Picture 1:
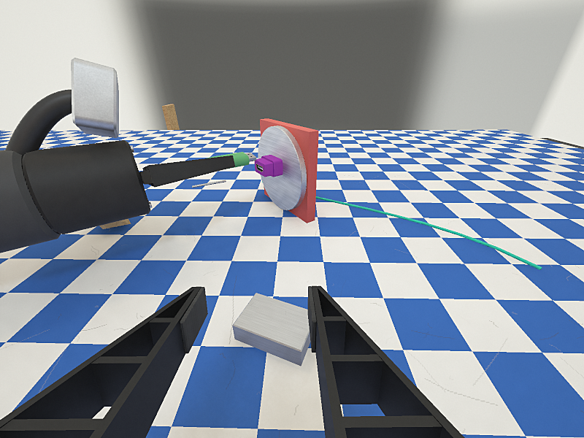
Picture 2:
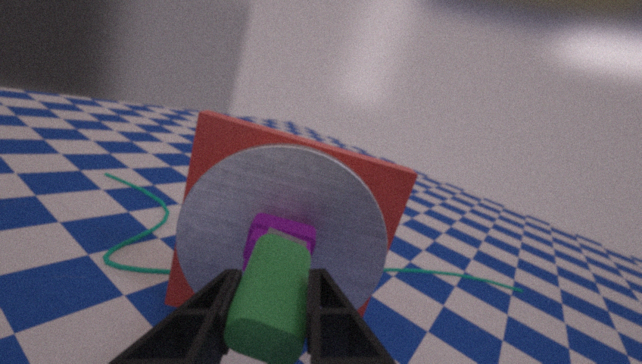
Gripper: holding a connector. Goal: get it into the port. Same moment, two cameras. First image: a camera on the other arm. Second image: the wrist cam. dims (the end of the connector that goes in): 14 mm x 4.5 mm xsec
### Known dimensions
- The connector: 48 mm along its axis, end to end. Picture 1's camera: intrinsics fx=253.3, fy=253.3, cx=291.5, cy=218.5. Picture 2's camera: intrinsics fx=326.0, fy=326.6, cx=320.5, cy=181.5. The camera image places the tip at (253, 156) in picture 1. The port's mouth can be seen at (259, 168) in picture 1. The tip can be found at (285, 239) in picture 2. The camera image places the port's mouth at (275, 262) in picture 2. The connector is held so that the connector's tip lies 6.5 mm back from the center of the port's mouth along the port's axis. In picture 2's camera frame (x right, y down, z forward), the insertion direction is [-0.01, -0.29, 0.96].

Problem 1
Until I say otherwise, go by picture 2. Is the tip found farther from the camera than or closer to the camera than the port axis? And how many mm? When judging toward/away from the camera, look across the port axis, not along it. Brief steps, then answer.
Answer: Picture 2: tip at (285, 239), port at (275, 262)
Picture 1: tip at (253, 156), port at (259, 168)
Let g be the gap along the axis, d the offset away from picture 2's camera, and s the offset to the right in picture 2
s ≈ 1.7 mm
In picture 2 it looks -8.3 mm out along the axis: 0.52 g + 0.85 d - 0.01 s = -8.3
In picture 1 it looks 3.5 mm out along the axis: 0.91 g + 0.13 d - 0.41 s = 3.5
Solving: g = 6.6 mm, d = -13.8 mm
Answer: closer, 13.8 mm

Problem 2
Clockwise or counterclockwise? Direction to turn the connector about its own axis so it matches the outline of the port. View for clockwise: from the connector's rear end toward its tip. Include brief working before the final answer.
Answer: Across its tip, its midline runs from (267, 232) to (304, 247)
Matched to the port, that would run from (266, 234) to (305, 244)
So it's rolled about 8° clockwise
Answer: counterclockwise

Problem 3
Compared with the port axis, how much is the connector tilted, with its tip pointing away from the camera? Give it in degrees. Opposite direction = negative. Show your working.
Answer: Tip at (285, 239)
30 mm back along its center line: (274, 291)
If it were straight, that would be at (274, 291)
The difference has a component of 0.0 px farther from the camera
At about 3.3 px/mm, that's 0.0 / 3.3 = 0.0 mm
Its rear end leans asin(0.0 / 30) = 0° that way
Answer: 0

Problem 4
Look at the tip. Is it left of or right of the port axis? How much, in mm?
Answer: right, 1.7 mm
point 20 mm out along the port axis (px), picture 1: (242, 171)
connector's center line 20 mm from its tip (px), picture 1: (235, 160)
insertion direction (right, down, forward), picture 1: [0.83, -0.28, 0.49]
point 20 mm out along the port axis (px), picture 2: (268, 295)
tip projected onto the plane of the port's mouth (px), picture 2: (287, 231)
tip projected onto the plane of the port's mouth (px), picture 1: (259, 155)
